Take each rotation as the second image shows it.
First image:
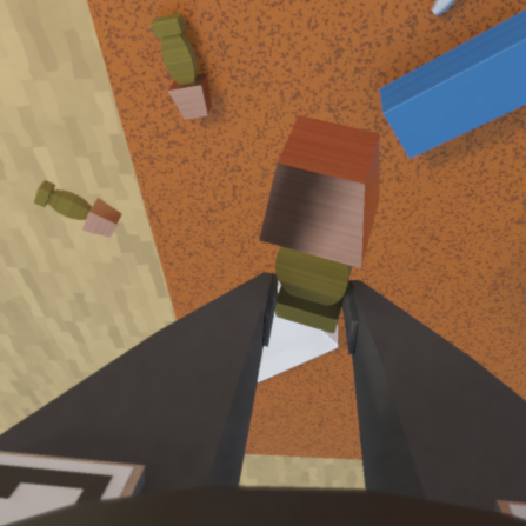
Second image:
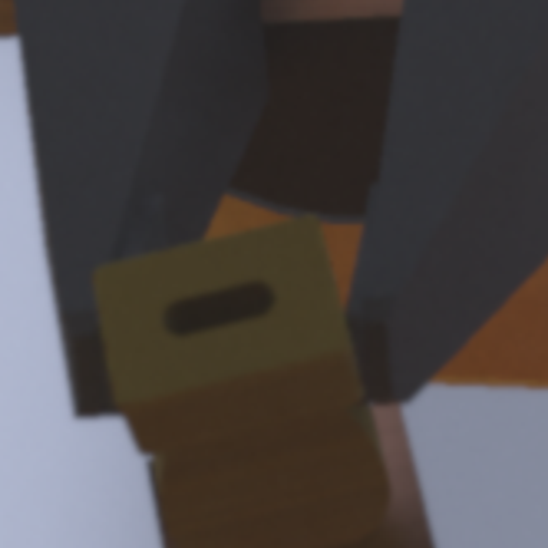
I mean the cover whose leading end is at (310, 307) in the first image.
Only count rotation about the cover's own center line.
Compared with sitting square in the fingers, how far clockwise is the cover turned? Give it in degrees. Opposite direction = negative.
-13
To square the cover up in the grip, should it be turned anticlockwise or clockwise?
Clockwise
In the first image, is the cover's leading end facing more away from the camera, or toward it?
Away
